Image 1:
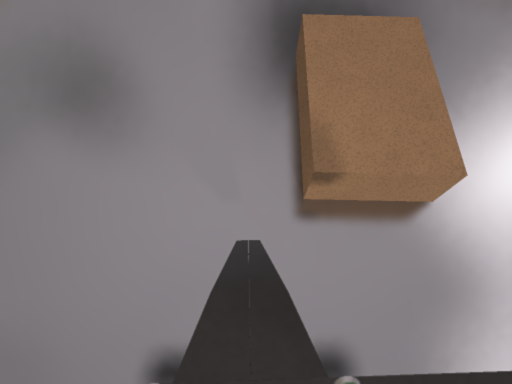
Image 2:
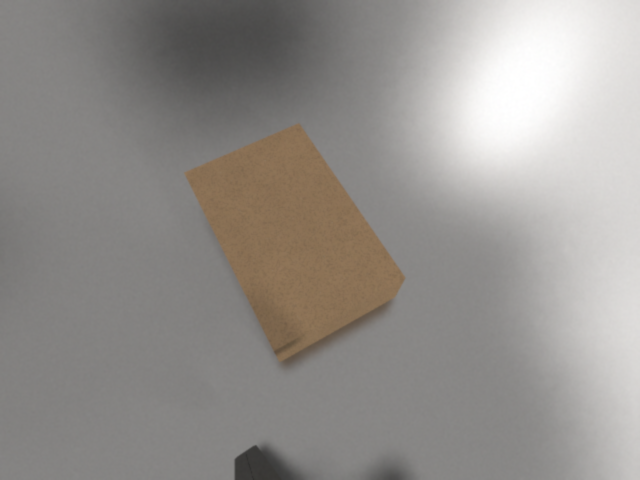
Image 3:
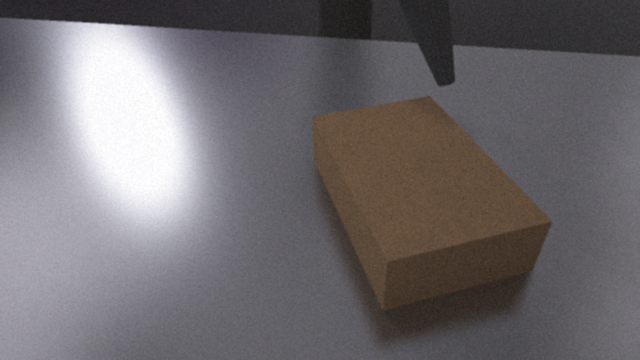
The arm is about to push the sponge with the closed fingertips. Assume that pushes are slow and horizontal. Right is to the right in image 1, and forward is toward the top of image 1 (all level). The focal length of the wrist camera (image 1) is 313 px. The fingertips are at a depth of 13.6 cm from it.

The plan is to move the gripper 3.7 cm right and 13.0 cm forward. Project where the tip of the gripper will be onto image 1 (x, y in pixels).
[311, 38]

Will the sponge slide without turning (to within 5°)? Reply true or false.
false

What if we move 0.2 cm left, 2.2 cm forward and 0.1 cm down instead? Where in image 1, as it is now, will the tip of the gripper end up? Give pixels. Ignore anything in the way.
[243, 198]

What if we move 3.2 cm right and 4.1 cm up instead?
[348, 208]
